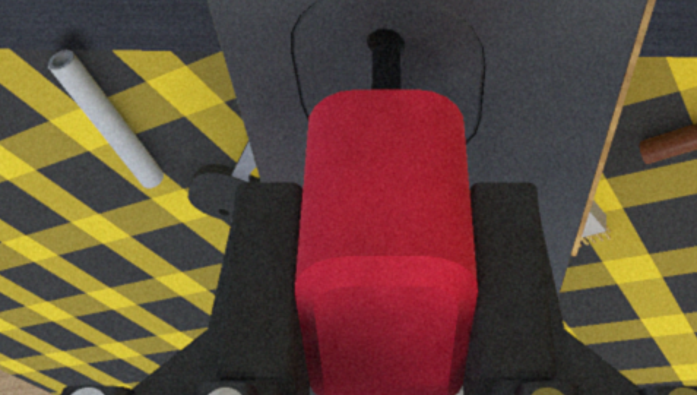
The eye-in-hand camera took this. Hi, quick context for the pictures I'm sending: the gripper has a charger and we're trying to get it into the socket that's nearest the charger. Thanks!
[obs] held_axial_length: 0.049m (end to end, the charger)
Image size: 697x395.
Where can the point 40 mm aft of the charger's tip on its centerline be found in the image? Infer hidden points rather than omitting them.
(386, 302)

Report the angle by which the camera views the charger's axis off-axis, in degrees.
42°

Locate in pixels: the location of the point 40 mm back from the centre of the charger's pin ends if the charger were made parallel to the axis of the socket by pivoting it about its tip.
(345, 316)

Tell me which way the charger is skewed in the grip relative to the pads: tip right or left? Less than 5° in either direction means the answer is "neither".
neither

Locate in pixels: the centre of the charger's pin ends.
(386, 100)

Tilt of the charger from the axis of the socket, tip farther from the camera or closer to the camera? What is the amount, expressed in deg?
Farther, 8°

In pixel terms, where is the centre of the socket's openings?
(388, 86)

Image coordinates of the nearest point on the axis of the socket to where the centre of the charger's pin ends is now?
(386, 98)

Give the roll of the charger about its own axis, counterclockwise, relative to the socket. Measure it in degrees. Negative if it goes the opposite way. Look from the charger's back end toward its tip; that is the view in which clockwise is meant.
-2

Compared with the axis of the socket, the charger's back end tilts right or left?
Right

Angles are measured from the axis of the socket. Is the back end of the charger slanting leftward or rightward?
It slants rightward.

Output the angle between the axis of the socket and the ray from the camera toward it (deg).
48°
